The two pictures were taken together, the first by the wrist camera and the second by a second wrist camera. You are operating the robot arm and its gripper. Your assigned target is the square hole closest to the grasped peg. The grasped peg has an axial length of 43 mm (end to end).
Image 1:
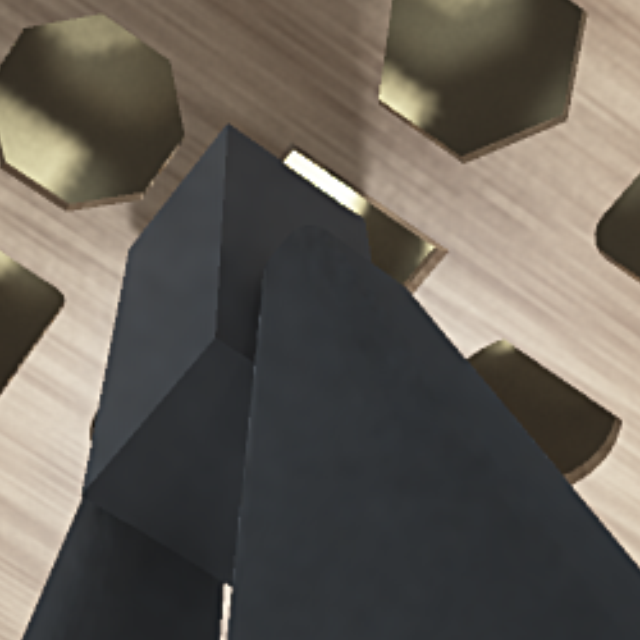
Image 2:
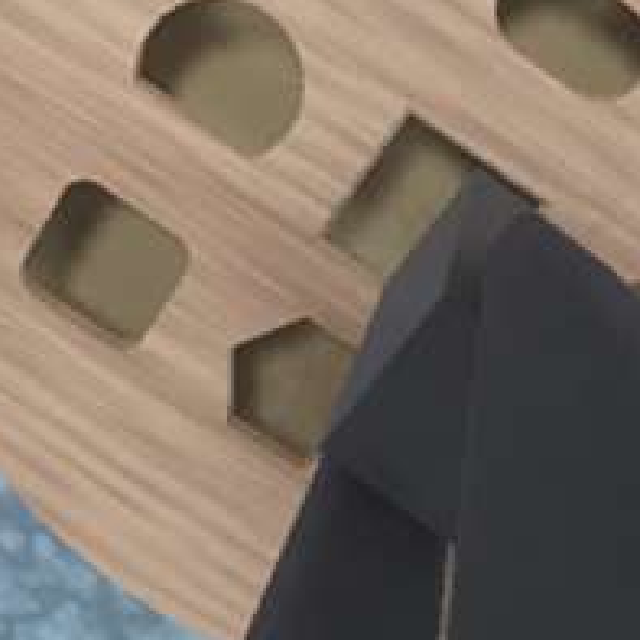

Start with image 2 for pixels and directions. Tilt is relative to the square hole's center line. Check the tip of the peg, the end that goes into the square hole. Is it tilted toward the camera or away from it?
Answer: Away from it

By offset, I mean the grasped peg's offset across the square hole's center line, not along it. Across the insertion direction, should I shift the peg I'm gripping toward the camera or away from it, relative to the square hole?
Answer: I should shift it toward the camera.

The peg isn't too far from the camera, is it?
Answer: Yes, it is.

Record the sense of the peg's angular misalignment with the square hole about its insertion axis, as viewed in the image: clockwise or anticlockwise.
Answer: clockwise

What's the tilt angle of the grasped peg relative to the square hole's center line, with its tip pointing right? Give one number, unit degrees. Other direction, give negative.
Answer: 2

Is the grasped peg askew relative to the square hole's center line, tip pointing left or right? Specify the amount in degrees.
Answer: 2 degrees right

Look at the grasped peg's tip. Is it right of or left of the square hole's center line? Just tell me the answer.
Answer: Right
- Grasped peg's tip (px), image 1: (245, 234)
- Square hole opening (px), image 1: (312, 270)
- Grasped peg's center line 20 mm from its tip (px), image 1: (243, 328)
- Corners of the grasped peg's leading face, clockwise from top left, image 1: (227, 122), (364, 218), (261, 337), (128, 249)
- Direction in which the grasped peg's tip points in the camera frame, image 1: [0.07, -0.46, 0.88]
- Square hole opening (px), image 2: (430, 223)
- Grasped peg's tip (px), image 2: (491, 270)
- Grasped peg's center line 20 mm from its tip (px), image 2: (480, 333)
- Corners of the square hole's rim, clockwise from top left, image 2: (409, 114), (544, 207), (450, 327), (319, 240)
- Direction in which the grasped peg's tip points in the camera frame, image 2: [0.13, -0.32, 0.94]
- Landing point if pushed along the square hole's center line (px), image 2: (492, 263)
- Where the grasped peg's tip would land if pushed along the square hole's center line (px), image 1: (246, 227)
